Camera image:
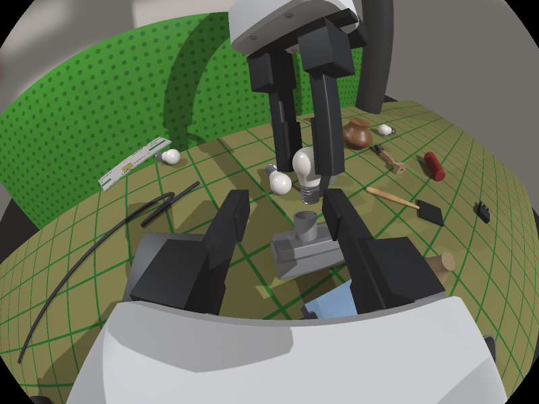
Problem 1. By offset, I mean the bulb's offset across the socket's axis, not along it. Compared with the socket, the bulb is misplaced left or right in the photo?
Right
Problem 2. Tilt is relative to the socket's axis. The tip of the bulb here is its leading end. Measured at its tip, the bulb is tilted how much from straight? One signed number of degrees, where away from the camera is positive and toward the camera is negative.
+7°
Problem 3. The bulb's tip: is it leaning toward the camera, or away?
away
